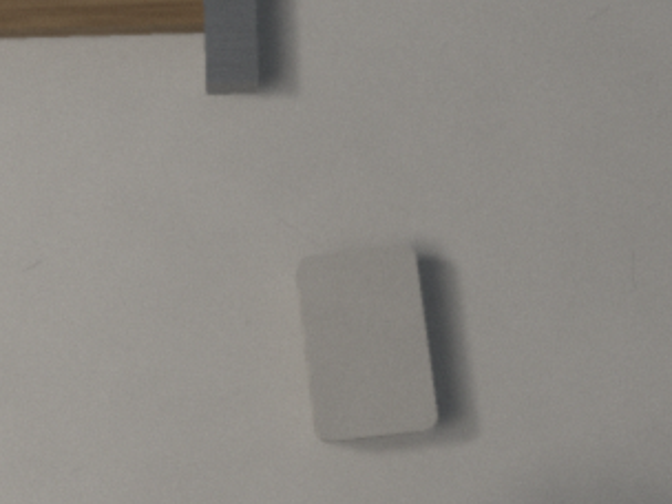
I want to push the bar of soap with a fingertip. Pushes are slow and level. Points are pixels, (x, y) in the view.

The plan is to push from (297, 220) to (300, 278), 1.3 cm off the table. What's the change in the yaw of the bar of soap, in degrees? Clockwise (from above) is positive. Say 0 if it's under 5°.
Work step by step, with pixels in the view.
In the view, it goes mostly down.
The center of mass is at (364, 344).
The push's line passes left of the center of mass.
Pushing down, left of the center of mass, turns it counterclockwise.
Answer: -8
